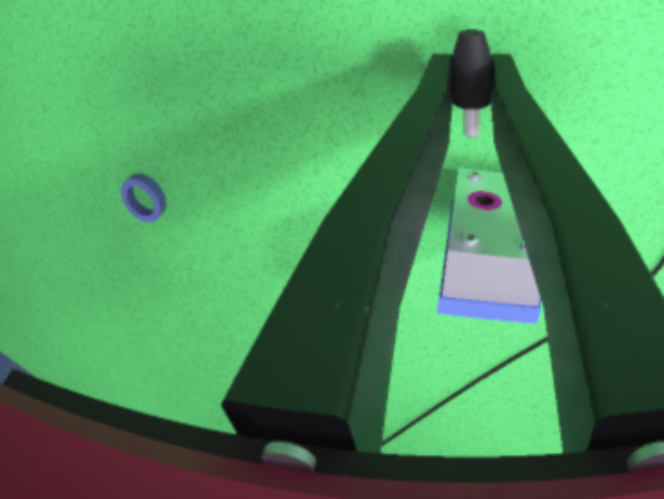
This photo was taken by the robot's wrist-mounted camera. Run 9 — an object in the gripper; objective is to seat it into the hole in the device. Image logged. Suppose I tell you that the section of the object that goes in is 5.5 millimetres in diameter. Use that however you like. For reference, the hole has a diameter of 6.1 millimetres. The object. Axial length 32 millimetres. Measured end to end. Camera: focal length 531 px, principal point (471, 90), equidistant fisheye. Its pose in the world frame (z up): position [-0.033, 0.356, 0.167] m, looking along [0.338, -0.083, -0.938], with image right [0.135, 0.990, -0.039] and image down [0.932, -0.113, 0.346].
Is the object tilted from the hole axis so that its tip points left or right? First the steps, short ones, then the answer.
Tip at (471, 135)
30 mm back along its center line: (471, 41)
If it were straight, that would be at (484, 40)
The difference has a component of 12.3 px left
At about 3.49 px/mm, that's 12.3 / 3.49 = 3.5 mm
Its back end leans asin(3.5 / 30) = 7° that way, so its tip points right
Final answer: right
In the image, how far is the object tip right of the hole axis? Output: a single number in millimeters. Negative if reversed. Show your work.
Tip at (471, 135), hole at (484, 200)
Gap along the axis ≈ 18.6 mm
Pushed straight in, it lands at (464, 186)
Its miss has a component of 21.7 px left
Scale that way ≈ 3.16 px/mm
Offset = 21.7 / 3.16 = 6.9 mm
Final answer: -6.9
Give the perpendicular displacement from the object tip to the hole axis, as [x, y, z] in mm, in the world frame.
[1.7, 6.4, 6.7]
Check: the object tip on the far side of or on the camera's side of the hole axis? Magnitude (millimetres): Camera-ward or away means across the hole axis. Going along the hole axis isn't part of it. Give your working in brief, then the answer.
Tip at (471, 135), hole at (484, 200)
Gap along the axis ≈ 18.6 mm
Pushed straight in, it lands at (464, 186)
Its miss has a component of 10.5 px away from the camera
Scale that way ≈ 1.63 px/mm
Offset = 10.5 / 1.63 = 6.4 mm
Final answer: 6.4 mm to the far side
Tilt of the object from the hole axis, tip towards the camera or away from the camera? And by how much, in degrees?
2° away
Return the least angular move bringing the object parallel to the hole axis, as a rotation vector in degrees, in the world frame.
[0, -2, -7]
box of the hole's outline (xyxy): [475, 195, 494, 205]
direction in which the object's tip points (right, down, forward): [0.00, 0.93, 0.38]
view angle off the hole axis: 58°
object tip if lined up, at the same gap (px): (492, 147)
